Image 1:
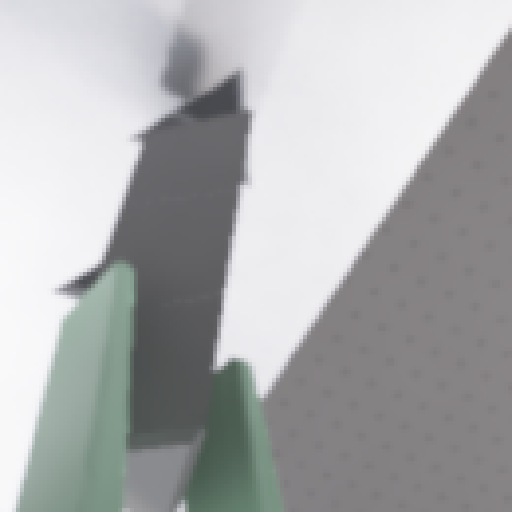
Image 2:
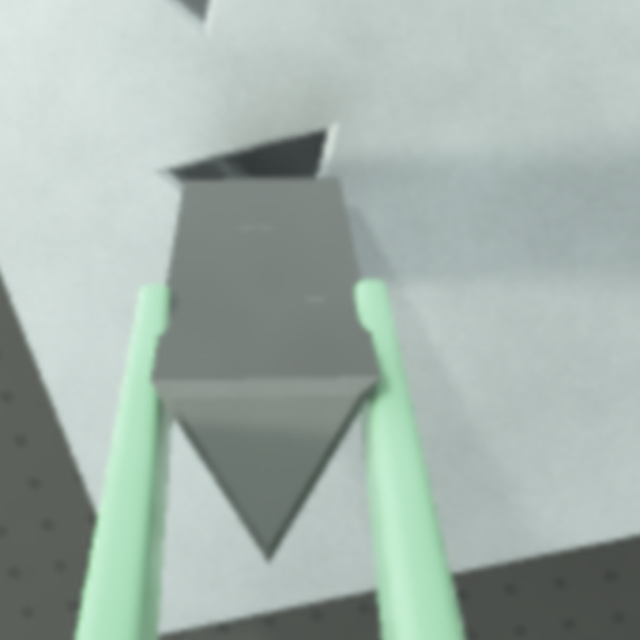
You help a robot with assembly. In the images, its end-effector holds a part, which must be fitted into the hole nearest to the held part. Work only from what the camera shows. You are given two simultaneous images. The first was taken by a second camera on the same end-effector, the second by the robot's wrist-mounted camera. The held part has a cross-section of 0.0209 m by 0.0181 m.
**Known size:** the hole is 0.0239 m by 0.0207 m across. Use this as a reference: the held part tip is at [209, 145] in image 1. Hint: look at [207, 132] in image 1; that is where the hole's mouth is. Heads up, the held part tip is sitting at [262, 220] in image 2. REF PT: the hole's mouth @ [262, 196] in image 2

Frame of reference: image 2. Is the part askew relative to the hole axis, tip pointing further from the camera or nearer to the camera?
Further
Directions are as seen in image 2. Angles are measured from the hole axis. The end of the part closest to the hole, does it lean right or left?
It leans left.
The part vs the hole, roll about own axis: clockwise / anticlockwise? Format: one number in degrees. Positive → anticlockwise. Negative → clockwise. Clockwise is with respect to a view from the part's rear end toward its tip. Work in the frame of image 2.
-16.5
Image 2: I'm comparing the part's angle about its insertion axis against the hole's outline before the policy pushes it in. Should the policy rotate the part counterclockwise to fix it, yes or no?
Yes.
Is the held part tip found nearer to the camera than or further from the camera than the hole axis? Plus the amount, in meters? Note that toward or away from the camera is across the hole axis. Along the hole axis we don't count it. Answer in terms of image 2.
0.0004 m further
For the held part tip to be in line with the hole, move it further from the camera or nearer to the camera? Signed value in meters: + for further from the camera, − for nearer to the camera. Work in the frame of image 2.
-0.0004
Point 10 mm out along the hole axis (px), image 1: [210, 159]
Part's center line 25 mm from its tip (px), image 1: [191, 226]
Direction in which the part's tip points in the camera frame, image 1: [0.16, -0.46, 0.87]
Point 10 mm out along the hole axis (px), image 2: [255, 225]
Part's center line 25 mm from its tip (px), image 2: [263, 277]
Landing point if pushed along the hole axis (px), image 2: [267, 200]
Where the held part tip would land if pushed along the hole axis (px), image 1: [207, 128]
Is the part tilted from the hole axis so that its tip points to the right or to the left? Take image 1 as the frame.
Right
